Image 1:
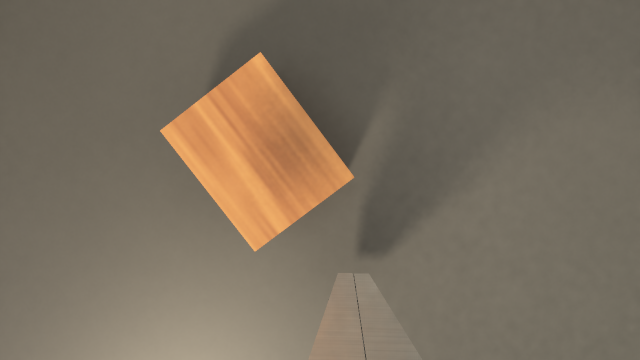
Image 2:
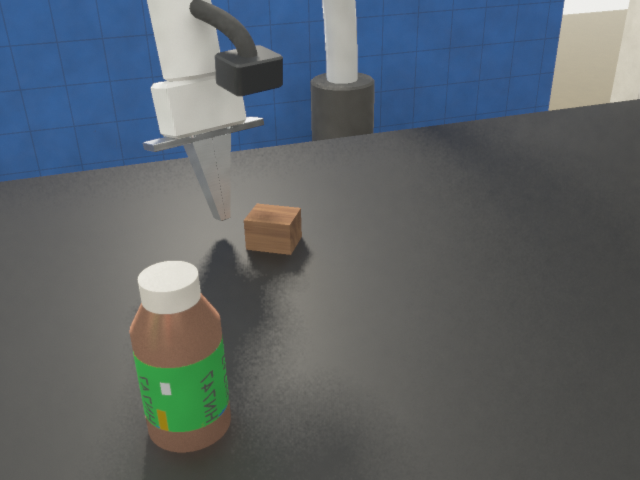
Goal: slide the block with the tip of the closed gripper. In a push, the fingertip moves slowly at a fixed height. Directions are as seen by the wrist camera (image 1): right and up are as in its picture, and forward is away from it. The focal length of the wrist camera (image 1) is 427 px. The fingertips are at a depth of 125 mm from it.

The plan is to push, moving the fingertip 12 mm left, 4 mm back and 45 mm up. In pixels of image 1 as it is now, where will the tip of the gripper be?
(309, 137)

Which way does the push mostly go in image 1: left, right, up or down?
up

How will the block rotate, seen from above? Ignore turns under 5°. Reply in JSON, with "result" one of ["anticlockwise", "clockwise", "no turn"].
{"result": "anticlockwise"}

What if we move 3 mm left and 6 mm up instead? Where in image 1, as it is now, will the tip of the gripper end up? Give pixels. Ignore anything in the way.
(341, 273)
